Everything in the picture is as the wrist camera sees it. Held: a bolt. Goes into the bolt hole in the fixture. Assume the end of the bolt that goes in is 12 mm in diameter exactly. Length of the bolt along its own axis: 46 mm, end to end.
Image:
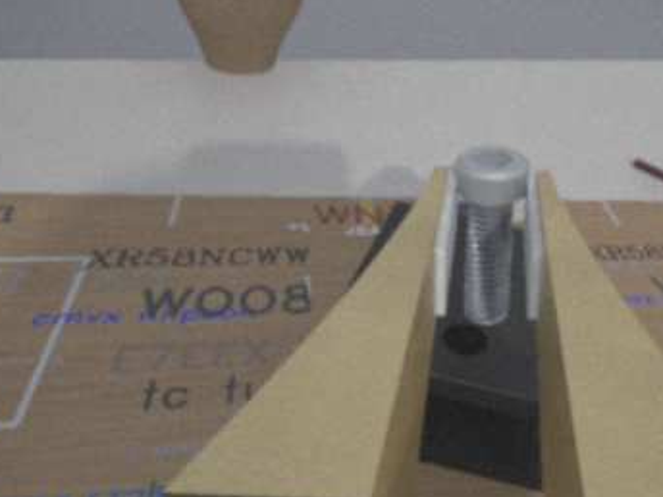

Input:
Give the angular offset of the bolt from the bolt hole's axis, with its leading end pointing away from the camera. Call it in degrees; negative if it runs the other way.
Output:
-2
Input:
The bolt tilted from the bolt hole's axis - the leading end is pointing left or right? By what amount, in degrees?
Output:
8° right
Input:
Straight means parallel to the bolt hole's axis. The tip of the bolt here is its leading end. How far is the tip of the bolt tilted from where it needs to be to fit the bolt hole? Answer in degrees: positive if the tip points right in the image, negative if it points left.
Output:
+8°
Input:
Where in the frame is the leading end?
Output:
(486,311)
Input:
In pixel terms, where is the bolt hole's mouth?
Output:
(465,339)
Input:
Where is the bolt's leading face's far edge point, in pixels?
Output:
(488,299)
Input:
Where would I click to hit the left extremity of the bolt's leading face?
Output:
(465,309)
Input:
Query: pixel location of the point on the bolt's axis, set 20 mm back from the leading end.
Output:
(488,249)
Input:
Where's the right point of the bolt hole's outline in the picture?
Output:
(487,343)
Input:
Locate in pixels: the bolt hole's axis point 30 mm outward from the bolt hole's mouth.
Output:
(481,253)
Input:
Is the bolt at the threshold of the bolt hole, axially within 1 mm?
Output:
no
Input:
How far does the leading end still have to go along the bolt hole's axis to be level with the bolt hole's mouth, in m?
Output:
0.0120 m
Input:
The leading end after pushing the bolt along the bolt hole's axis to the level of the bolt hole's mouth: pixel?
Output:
(479,344)
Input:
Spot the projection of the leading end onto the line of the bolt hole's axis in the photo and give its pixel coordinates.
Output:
(471,306)
